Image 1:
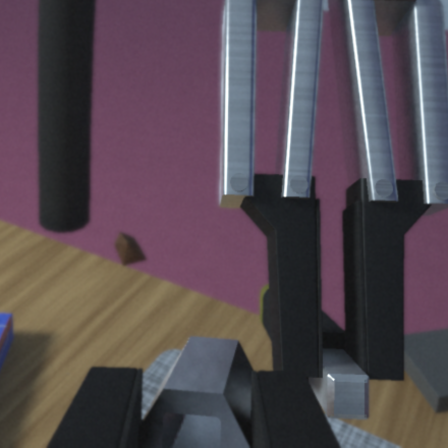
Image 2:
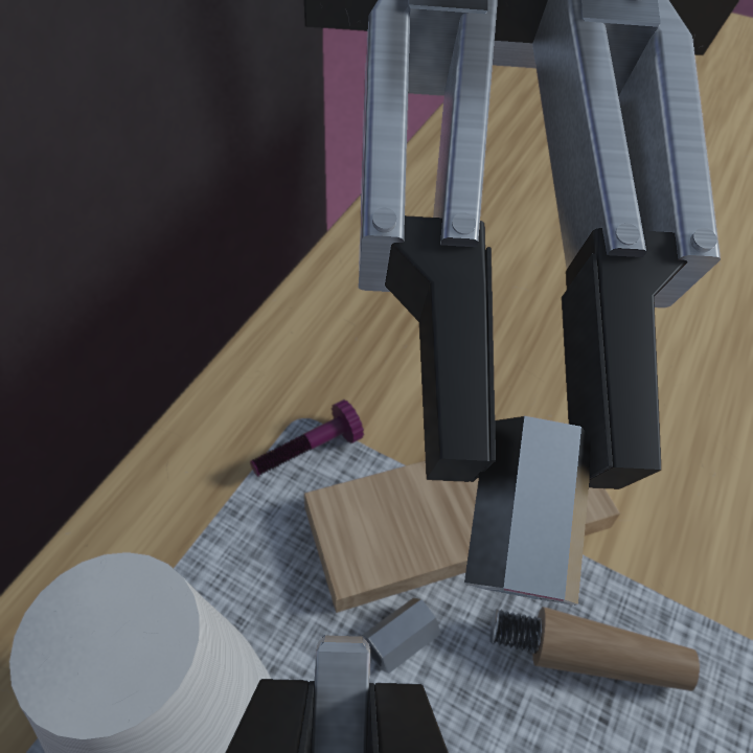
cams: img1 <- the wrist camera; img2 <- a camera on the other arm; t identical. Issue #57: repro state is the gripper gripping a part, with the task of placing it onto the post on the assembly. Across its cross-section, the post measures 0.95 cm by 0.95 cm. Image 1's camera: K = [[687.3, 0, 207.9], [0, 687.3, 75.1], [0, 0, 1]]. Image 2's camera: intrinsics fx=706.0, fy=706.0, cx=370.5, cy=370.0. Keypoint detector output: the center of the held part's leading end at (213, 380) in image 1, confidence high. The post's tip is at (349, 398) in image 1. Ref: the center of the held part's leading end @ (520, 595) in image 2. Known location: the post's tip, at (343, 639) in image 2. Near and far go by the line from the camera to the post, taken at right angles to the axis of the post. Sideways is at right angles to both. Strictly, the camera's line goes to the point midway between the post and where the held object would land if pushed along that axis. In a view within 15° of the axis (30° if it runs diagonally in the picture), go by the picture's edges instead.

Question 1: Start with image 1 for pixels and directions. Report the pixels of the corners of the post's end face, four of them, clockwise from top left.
(332, 378), (366, 380), (366, 417), (331, 416)
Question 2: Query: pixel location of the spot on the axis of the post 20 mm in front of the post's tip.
(371, 428)
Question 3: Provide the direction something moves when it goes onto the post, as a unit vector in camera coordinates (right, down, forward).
[-0.02, 0.17, 0.99]
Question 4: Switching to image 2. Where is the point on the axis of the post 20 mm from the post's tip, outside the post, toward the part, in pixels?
(348, 525)
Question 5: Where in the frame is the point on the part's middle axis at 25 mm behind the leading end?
(536, 457)
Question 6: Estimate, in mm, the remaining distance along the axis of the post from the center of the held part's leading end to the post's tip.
9 mm
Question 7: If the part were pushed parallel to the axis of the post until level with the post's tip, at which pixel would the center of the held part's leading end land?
(521, 650)
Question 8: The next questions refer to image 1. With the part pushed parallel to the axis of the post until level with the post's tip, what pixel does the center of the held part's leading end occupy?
(212, 369)
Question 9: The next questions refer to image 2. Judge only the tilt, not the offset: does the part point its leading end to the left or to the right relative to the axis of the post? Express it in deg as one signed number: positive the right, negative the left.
-8
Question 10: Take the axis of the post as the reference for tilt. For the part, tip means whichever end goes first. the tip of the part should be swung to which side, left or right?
right
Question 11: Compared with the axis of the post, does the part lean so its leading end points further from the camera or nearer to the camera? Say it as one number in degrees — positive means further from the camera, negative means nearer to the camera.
-7
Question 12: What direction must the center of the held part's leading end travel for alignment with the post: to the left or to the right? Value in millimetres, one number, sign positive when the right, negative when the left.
-31
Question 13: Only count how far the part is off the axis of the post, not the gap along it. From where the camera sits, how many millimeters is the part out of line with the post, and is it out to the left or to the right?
31 mm, to the right
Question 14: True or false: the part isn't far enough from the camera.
True
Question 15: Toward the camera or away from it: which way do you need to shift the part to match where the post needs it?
Away
